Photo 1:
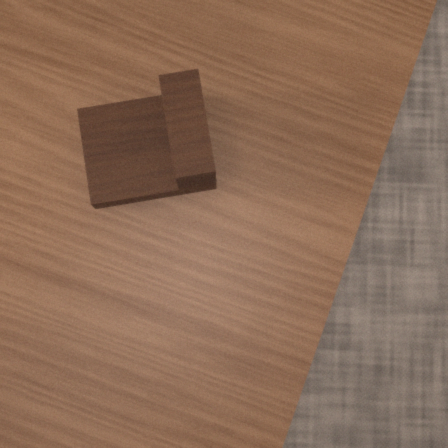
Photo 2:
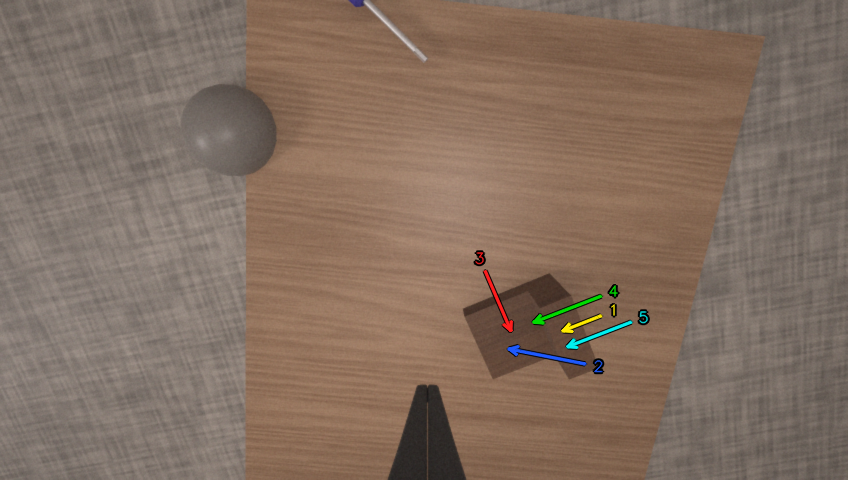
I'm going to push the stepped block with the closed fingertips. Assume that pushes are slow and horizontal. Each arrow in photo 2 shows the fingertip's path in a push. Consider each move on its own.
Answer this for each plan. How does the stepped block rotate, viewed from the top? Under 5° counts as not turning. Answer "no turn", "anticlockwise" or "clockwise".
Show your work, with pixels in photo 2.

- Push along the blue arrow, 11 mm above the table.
Center of mass: (535, 327)
Path: (584, 363) to (509, 349)
Looking along the push, its line passes 25 mm left of the center of mass.
Pushing on the left turns it clockwise.
Answer: clockwise

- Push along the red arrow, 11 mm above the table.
Center of mass: (535, 327)
Path: (485, 271) to (510, 330)
Looking along the push, its line passes 19 mm right of the center of mass.
Pushing on the right turns it counterclockwise.
Answer: anticlockwise
